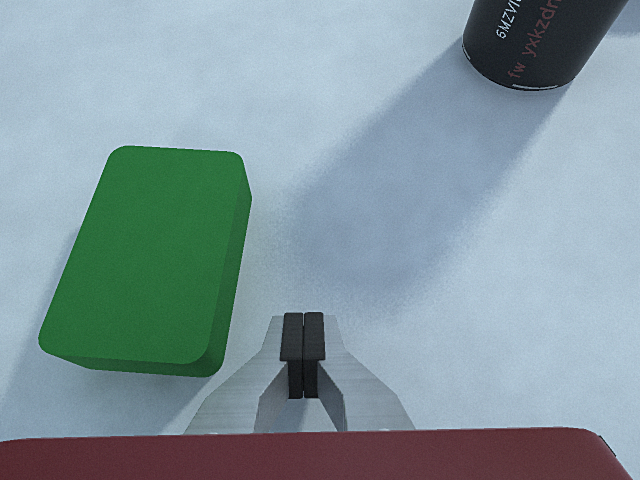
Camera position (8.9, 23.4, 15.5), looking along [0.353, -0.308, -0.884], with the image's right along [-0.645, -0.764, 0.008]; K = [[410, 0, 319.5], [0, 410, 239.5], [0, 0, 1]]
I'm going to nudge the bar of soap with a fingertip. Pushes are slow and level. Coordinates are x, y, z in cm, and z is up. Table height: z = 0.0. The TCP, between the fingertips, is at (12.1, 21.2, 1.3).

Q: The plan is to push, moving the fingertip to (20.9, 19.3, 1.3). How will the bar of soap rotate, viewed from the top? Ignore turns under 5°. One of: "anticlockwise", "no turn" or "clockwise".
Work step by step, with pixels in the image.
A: The push goes from (304, 330) to (211, 152).
In the image, it goes mostly up.
The center of mass is at (163, 254).
The push's line passes right of the center of mass.
Pushing up, right of the center of mass, turns it counterclockwise.
Answer: anticlockwise
